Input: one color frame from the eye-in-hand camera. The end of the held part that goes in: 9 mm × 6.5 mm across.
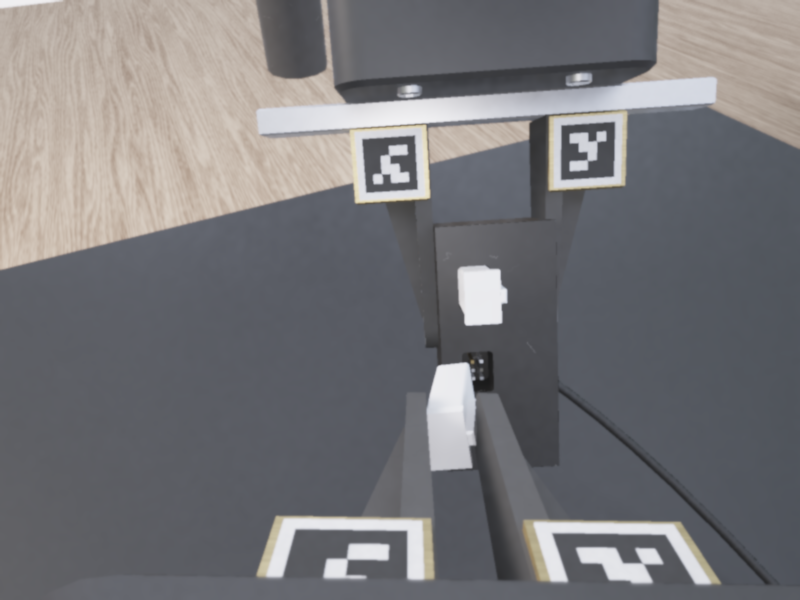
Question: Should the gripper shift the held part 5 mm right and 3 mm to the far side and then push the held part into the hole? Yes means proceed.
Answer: No. Swing the held part's tail end 10.3° right and 2.9° to the near side, pivoting on its tip. Turn it 6.5° clockwise, as seen from its tail end. Then make that move, and guide it straight in.
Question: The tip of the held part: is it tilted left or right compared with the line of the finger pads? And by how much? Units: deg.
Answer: right, 8.9°
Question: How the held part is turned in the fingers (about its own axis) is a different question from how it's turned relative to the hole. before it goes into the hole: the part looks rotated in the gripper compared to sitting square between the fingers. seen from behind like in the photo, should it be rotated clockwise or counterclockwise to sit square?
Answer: clockwise
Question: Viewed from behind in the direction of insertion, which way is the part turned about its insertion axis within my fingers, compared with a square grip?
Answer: Anticlockwise
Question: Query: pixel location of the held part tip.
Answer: [456, 384]
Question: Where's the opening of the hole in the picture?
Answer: [478, 372]
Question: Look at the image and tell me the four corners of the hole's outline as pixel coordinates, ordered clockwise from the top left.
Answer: [461, 352], [492, 350], [494, 391], [463, 393]
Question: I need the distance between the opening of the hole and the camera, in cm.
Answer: 12.5 cm
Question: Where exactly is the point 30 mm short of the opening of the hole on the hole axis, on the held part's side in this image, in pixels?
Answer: [499, 424]
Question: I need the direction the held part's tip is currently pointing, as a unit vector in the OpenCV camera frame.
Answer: [0.17, -0.27, 0.95]
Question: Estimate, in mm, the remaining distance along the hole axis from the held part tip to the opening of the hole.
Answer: 11 mm
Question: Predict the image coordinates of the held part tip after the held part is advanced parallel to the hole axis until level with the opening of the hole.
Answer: [452, 367]
